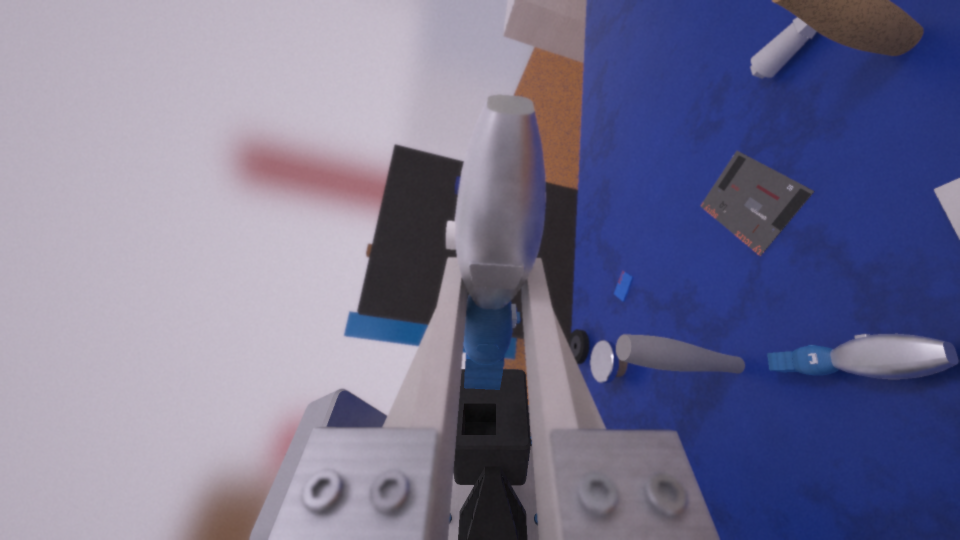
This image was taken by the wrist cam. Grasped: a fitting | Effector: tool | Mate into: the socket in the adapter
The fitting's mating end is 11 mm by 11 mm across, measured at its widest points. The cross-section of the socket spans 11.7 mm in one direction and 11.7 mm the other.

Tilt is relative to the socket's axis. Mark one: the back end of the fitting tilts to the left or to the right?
right

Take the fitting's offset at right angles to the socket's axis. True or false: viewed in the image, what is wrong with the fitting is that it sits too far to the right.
True

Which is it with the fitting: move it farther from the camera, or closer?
Move it closer to the camera, 2.9 mm.

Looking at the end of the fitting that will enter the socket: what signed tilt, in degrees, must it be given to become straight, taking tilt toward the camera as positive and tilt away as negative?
3°

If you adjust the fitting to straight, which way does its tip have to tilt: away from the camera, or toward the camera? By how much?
Toward the camera, 3 degrees
